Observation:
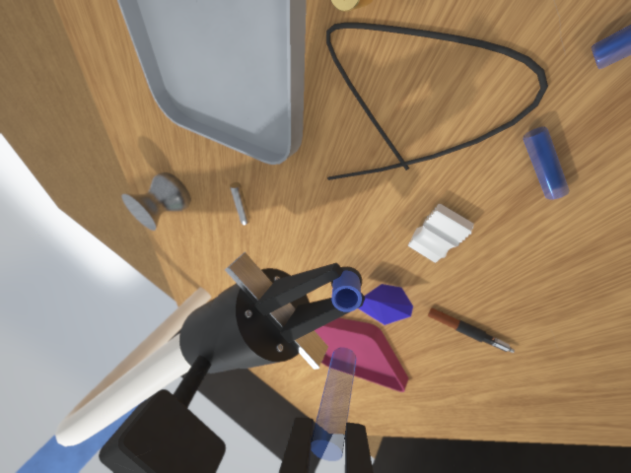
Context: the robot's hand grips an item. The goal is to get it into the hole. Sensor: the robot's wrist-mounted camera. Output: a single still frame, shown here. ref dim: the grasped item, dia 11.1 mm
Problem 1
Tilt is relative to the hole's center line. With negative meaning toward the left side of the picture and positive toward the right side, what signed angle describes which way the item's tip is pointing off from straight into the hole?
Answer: +9°
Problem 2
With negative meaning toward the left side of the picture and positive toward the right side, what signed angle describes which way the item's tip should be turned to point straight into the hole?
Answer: -9°
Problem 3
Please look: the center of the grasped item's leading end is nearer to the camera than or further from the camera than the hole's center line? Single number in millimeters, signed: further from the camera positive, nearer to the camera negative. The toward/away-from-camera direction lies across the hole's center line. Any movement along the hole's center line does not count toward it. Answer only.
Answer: 12.9
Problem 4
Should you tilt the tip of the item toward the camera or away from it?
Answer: away
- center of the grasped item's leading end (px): (344, 355)
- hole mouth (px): (346, 299)
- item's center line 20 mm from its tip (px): (337, 394)
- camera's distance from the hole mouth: 15.6 cm
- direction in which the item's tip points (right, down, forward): [0.24, -0.41, 0.88]
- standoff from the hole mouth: 28.7 mm
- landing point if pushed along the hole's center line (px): (344, 319)
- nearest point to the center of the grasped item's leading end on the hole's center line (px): (347, 331)
